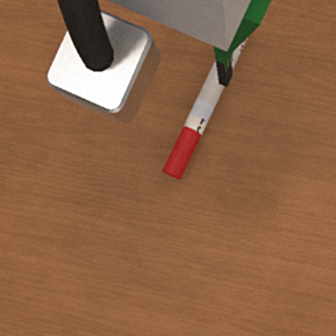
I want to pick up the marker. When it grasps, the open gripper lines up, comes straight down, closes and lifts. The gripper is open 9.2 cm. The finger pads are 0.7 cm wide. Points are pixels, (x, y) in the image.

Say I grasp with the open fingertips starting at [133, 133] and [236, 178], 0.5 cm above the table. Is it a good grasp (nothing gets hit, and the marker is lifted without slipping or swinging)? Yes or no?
Yes
